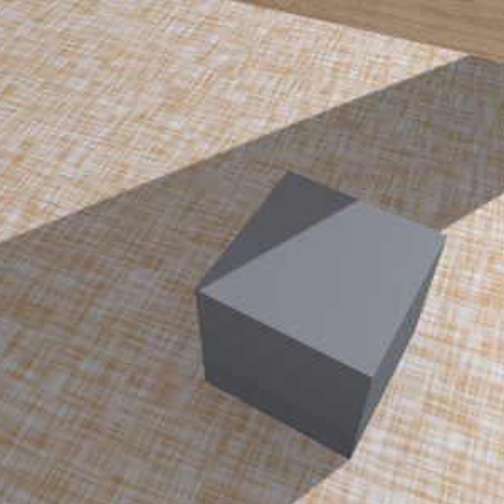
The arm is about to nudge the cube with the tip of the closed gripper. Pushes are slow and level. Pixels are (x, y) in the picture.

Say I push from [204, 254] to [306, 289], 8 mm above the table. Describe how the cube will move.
It slides, and turns clockwise by about 35° (seen from above).

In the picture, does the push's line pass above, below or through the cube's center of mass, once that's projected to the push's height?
Above it

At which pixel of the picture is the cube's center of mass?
[318, 313]

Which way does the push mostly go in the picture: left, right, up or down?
right
